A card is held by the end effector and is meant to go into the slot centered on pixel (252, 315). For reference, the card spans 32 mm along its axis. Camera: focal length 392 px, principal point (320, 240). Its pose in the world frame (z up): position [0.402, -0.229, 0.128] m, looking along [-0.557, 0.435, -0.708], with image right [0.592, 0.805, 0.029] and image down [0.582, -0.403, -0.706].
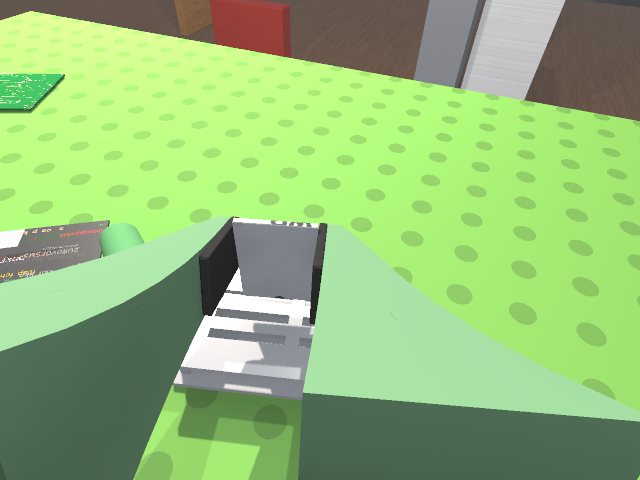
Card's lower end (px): (279, 296)
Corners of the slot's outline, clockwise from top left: (217, 307), (289, 315), (288, 323), (214, 316)
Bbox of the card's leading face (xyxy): [243, 291, 315, 301]
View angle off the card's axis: 40°
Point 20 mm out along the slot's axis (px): (246, 278)
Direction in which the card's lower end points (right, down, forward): [-0.03, 0.74, 0.67]
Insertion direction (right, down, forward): [-0.03, 0.71, 0.71]

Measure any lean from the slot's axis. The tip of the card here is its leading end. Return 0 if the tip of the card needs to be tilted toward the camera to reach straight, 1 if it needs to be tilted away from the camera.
1

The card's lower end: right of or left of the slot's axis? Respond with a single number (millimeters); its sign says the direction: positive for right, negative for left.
9.9

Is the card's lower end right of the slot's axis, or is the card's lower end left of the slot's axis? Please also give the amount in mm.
Right, 9.9 mm

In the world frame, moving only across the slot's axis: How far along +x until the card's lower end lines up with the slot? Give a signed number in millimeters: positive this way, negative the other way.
-3.2

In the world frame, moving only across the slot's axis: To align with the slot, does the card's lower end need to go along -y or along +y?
-y

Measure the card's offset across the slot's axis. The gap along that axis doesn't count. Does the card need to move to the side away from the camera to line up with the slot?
No

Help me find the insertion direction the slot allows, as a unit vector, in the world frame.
[0.00, 0.00, -1.00]

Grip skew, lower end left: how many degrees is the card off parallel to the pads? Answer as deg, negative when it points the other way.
0

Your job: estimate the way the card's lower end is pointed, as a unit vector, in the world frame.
[0.04, -0.03, -1.00]

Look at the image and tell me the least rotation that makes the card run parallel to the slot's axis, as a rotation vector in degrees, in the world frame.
[2, 2, 0]
